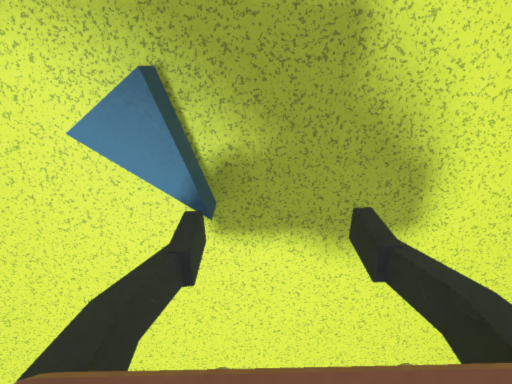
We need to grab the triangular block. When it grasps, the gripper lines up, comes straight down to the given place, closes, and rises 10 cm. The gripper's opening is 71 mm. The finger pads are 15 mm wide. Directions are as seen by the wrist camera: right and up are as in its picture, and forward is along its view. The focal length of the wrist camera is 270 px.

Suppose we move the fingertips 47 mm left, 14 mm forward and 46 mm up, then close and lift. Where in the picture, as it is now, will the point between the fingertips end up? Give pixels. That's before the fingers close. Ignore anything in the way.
[187, 135]

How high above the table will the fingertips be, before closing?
-3 mm

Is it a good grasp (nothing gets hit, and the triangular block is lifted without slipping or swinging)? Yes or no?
No

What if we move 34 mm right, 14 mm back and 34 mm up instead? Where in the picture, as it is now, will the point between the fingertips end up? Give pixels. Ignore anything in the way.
[357, 150]

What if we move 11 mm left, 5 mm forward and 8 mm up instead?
[254, 207]

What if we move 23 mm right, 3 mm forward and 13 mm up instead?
[322, 197]
